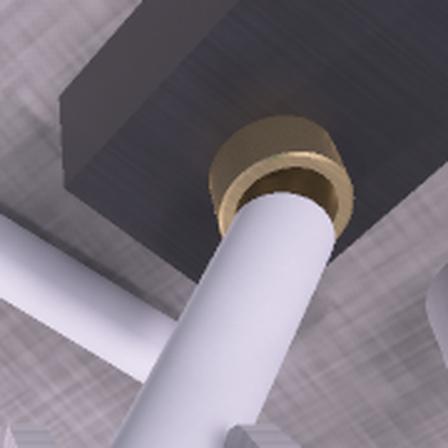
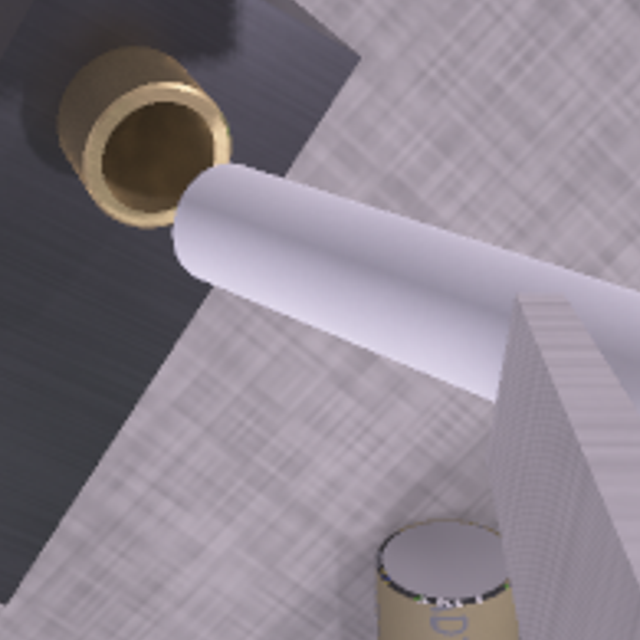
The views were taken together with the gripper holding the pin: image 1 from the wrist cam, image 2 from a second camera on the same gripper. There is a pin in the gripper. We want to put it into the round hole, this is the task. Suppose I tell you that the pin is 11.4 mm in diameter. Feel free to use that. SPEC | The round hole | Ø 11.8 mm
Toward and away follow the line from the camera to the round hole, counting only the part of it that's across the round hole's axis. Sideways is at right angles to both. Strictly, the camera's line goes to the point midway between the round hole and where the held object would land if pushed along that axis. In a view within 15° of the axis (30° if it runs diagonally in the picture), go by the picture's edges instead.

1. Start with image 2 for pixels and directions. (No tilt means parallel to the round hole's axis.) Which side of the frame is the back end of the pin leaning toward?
Right
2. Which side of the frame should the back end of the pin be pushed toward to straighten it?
Left
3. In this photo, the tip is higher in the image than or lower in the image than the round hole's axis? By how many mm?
Lower, 2 mm
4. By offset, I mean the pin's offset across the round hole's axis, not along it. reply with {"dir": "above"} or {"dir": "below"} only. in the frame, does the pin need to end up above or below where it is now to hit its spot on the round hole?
{"dir": "above"}
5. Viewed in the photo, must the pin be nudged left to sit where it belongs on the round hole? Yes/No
Yes
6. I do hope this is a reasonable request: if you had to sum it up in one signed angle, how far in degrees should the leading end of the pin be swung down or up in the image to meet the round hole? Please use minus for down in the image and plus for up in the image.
+7°
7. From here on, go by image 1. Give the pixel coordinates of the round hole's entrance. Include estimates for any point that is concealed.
(285, 211)
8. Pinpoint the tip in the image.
(284, 230)
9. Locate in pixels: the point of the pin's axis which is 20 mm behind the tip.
(239, 321)
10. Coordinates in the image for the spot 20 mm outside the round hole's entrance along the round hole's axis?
(312, 289)
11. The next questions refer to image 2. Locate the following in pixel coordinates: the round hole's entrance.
(158, 158)
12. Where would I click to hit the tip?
(211, 218)
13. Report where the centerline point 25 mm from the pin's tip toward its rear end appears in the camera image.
(390, 284)
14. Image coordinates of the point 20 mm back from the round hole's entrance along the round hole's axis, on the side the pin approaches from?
(219, 238)
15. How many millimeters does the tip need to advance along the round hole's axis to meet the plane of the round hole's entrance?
10 mm
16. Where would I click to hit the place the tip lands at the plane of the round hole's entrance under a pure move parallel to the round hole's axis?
(180, 178)
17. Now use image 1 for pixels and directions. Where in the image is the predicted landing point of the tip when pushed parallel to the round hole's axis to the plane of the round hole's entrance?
(271, 192)
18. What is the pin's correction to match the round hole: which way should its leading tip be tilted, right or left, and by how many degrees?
Left, 20 degrees
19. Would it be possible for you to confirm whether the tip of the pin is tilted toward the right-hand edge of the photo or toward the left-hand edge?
It is tilted toward the right-hand edge.
